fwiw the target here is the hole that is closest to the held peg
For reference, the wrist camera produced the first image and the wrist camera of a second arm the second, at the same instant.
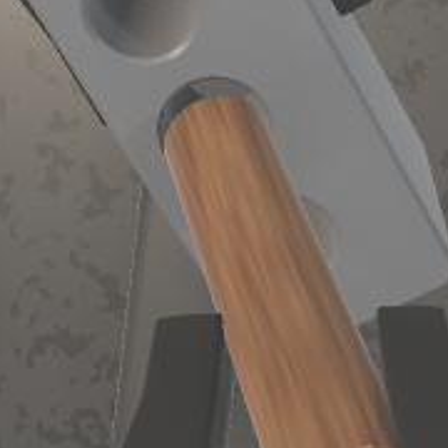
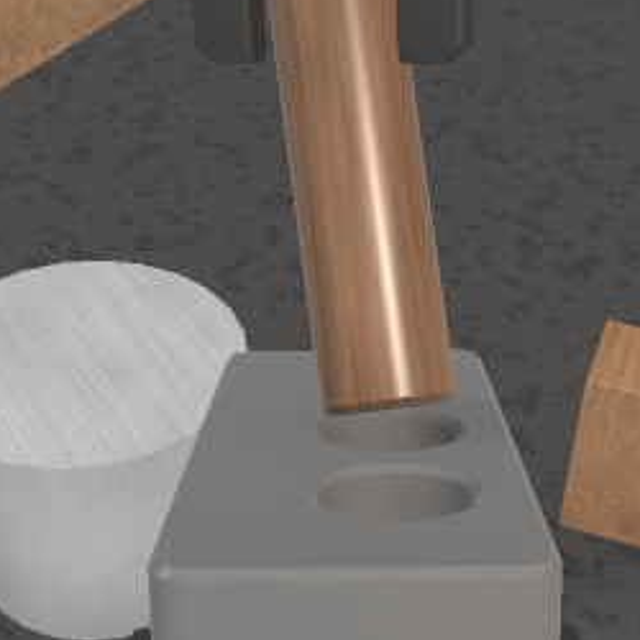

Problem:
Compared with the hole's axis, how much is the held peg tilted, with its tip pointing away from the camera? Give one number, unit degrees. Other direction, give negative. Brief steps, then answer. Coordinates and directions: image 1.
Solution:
Tip at [214, 137]
50 mm back along its center line: [310, 386]
If it were straight, that would be at [194, 320]
The difference has a component of 68.0 px away from the camera
At about 7.92 px/mm, that's 68.0 / 7.92 = 8.6 mm
Its tail end leans asin(8.6 / 50) = 10° that way, so its tip points towards the camera
Final answer: -10
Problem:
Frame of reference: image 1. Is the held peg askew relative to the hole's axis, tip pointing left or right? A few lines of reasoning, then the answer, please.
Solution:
Tip at [214, 137]
50 mm back along its center line: [310, 386]
If it were straight, that would be at [194, 320]
The difference has a component of 125.8 px right
At about 9.17 px/mm, that's 125.8 / 9.17 = 13.7 mm
Its tail end leans asin(13.7 / 50) = 16° that way, so its tip points left
Final answer: left
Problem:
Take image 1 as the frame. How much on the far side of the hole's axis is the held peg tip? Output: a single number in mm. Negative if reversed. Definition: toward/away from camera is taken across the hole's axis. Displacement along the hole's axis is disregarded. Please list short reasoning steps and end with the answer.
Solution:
Image 1: tip at [214, 137], hole at [215, 130]
Image 2: tip at [389, 407], hole at [389, 428]
Let g be the gap along the axis, d the offset away from image 1's camera, and s the offset to the right in image 1
s ≈ 0.0 mm
In image 1 it looks 0.9 mm out along the axis: 0.39 g + 0.92 d = 0.9
In image 2 it looks 2.2 mm out along the axis: 0.96 g + 0.23 d + 0.16 s = 2.2
Solving: g = 2.3 mm, d = 0.0 mm
Final answer: 0.0
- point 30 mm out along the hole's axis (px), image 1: [204, 225]
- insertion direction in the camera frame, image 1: [-0.05, -0.36, 0.93]
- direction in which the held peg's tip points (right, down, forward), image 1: [-0.30, -0.53, 0.79]
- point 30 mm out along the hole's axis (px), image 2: [389, 153]
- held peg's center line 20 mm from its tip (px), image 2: [365, 229]
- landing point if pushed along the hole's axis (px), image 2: [389, 428]
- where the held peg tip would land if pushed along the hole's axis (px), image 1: [215, 130]
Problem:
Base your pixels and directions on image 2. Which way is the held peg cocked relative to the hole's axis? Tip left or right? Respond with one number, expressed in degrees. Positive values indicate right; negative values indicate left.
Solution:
8
